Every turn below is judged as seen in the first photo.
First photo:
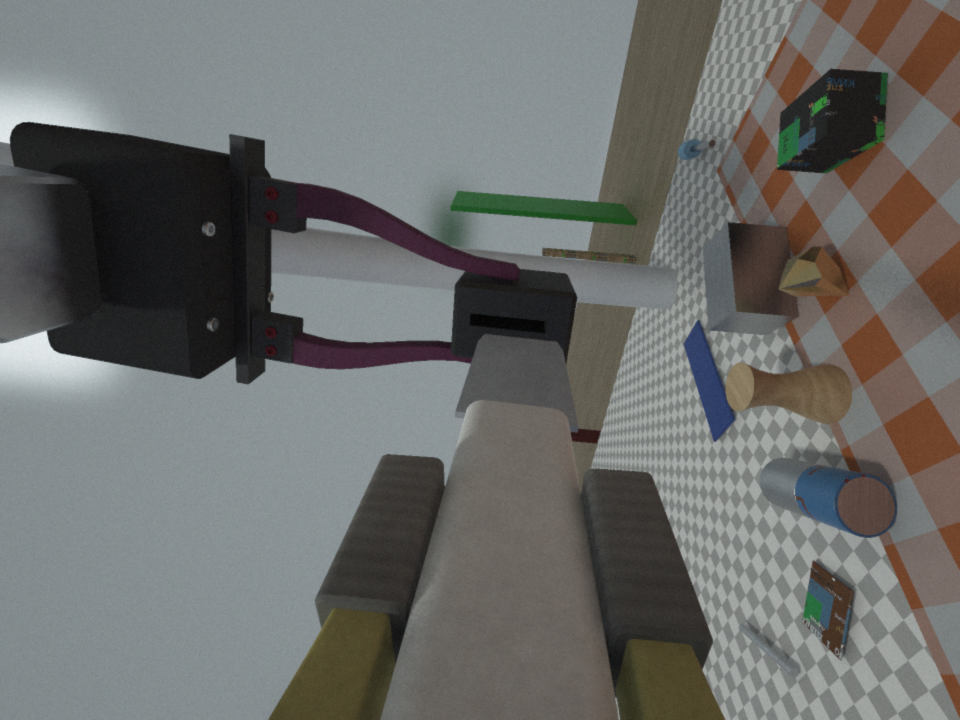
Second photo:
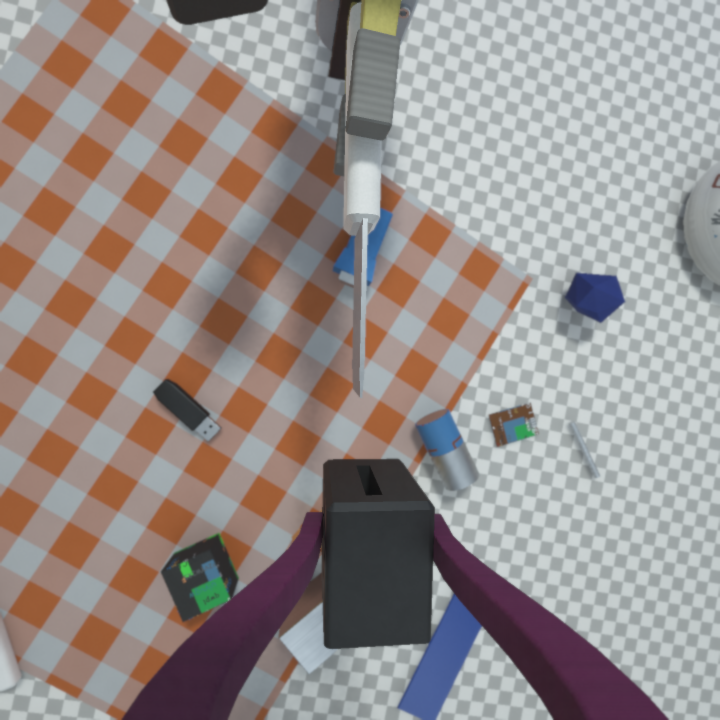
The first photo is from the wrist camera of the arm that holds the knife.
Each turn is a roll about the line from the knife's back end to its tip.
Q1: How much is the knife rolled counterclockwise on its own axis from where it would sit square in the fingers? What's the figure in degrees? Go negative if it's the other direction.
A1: -3.9
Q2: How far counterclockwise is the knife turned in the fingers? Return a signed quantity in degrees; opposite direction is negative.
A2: -3.9
